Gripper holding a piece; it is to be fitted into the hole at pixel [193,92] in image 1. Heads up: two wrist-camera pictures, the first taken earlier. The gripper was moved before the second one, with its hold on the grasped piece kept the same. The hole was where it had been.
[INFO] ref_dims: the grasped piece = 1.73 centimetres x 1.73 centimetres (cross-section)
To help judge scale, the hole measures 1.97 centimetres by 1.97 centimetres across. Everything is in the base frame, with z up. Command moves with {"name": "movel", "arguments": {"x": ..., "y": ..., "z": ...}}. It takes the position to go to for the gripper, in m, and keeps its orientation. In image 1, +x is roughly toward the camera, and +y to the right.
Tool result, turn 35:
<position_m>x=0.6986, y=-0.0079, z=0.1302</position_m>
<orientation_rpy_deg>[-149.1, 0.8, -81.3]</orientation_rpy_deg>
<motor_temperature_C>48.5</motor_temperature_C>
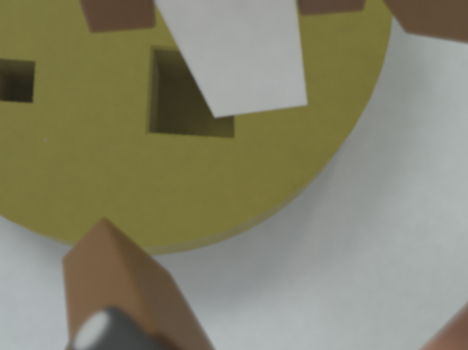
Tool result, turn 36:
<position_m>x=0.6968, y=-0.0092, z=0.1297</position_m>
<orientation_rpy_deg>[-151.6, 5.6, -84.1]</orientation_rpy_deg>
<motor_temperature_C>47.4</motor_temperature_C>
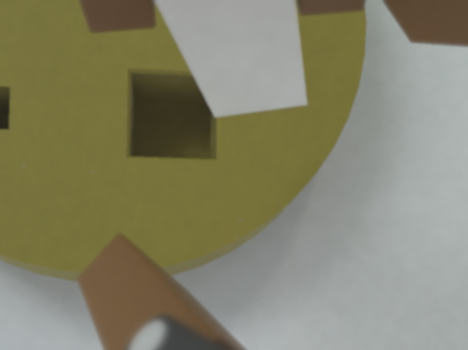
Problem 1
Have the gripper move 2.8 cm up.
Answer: {"name": "movel", "arguments": {"x": 0.6968, "y": -0.0092, "z": 0.1577}}
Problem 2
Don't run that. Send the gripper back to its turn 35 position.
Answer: {"name": "movel", "arguments": {"x": 0.6986, "y": -0.0079, "z": 0.1302}}
